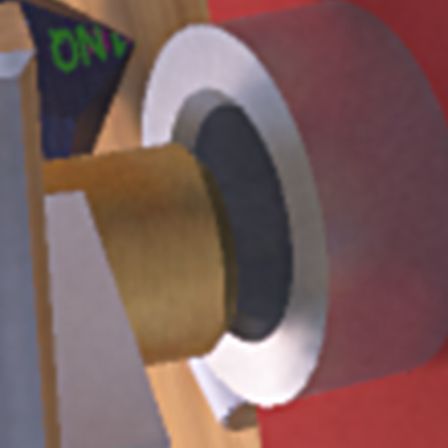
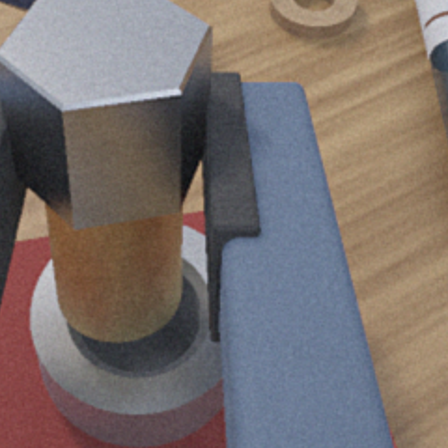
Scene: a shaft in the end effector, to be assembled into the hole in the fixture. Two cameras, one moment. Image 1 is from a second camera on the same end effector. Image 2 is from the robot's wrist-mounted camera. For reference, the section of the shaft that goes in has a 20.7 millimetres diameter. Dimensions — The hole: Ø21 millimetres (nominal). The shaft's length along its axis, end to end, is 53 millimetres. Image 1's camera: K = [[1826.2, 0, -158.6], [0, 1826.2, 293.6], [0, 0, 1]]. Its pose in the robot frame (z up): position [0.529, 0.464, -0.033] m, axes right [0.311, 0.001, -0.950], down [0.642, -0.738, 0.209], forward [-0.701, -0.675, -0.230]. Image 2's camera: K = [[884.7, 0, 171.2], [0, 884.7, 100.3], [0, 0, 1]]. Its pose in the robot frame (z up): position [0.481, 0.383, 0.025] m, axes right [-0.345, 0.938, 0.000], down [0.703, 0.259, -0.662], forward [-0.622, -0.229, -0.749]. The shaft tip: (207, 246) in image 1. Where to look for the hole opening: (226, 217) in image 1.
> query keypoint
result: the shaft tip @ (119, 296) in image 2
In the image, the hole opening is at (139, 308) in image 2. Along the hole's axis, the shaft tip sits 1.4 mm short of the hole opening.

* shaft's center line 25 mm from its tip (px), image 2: (113, 192)
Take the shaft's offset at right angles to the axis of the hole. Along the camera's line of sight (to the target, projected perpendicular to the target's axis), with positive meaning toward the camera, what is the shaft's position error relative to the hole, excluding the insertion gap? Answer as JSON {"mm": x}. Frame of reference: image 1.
{"mm": -2.6}
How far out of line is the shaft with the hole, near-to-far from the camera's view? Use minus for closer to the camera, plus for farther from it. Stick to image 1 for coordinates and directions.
+2.6 mm
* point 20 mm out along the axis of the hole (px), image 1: (29, 260)
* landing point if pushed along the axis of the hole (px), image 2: (120, 300)
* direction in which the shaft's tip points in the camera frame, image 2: [0.00, 0.76, 0.65]
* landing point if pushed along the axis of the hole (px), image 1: (220, 244)
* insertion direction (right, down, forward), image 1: [0.95, -0.21, 0.23]
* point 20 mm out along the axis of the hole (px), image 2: (135, 243)
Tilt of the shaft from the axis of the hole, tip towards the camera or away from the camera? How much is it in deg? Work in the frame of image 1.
7° towards
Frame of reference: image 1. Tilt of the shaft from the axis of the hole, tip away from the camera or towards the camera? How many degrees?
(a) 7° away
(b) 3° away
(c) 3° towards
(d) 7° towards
d
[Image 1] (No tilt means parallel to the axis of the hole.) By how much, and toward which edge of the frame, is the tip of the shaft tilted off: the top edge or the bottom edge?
4° toward the bottom edge
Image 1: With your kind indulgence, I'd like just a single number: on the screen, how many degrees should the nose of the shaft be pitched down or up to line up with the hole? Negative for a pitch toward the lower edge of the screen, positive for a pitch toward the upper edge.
+4°
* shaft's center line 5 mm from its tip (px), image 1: (156, 254)
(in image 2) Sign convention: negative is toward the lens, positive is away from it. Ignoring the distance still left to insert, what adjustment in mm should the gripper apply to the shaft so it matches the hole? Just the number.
-1.7
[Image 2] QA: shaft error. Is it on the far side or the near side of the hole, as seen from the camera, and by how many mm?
Far side, 1.7 mm
